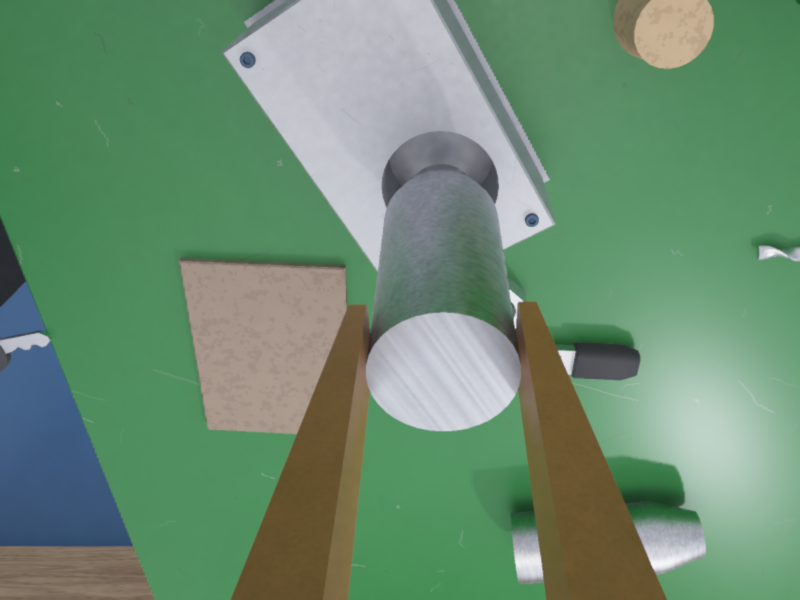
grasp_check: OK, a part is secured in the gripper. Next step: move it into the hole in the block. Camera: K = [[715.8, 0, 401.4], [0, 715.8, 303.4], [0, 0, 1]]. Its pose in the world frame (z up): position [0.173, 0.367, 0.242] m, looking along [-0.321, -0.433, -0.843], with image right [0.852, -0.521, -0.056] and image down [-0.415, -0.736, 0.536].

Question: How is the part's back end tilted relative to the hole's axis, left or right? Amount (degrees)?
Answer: right, 1°
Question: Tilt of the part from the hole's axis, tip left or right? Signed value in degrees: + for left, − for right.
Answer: 1
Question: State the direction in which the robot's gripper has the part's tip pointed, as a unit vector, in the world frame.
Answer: [0.01, 0.05, -1.00]
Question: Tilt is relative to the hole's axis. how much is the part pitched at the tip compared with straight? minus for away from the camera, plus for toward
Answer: +3°
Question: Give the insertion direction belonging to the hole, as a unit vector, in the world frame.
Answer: [0.00, 0.00, -1.00]
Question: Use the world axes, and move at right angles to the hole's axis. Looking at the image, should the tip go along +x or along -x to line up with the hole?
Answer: +x
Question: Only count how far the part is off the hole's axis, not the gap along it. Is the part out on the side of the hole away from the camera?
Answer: Yes
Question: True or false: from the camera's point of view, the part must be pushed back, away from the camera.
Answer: False
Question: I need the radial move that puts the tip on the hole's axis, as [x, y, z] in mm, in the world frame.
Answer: [0.7, 1.7, 0.0]
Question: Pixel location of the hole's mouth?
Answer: (439, 188)
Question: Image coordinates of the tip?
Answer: (440, 194)
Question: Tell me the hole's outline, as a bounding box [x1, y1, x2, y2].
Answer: [381, 131, 498, 239]
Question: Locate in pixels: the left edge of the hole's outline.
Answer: (381, 186)
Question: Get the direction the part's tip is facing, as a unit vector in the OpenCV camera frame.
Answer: [0.04, -0.57, 0.82]
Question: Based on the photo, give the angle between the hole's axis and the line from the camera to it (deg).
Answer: 23°
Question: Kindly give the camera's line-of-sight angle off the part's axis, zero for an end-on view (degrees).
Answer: 26°
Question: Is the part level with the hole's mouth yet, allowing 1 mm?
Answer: yes
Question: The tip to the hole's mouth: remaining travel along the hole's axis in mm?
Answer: 0.6 mm
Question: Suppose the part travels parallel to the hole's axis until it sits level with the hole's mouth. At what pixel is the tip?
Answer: (440, 193)
